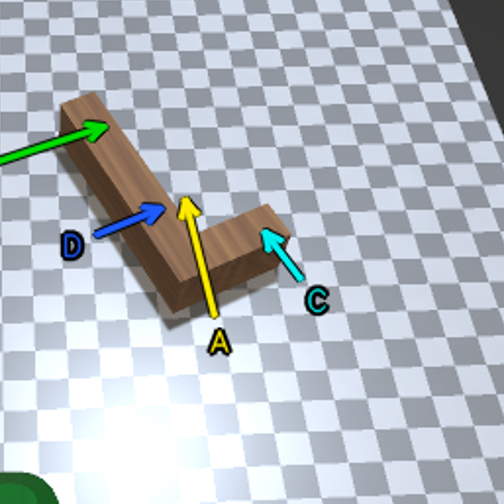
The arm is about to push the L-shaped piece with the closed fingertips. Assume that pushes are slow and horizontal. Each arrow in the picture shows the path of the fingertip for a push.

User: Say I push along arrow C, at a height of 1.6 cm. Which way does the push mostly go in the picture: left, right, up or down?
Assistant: up

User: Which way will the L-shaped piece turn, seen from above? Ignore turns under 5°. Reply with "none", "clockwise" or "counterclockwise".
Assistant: counterclockwise
